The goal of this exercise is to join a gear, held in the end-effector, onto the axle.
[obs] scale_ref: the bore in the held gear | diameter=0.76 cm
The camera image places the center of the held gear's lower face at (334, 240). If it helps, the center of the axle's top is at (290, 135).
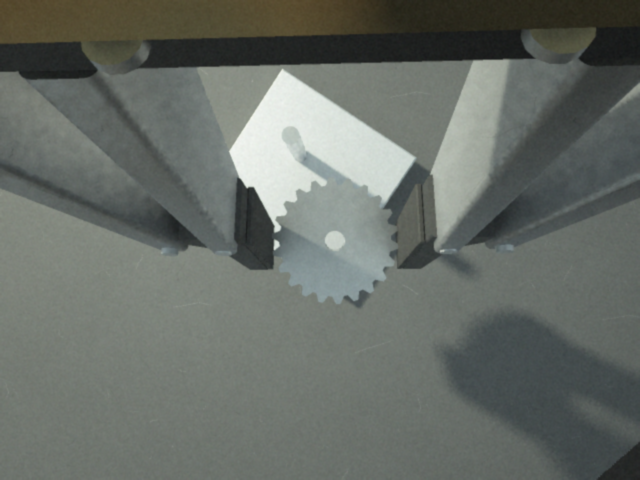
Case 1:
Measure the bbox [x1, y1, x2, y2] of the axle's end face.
[281, 126, 299, 144]
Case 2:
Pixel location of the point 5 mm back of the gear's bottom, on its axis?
(334, 240)
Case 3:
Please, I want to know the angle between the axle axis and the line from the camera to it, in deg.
13 degrees
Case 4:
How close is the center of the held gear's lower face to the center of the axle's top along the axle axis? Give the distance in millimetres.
Unclear from nearly end-on: about 0 to 6 mm. A side view would help.
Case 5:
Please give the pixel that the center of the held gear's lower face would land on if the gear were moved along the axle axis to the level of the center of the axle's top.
(334, 239)
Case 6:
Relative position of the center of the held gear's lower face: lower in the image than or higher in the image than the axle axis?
Lower
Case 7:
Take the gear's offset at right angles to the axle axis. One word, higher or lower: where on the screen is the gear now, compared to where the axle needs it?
lower
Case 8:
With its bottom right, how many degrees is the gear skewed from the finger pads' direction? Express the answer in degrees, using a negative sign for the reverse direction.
0
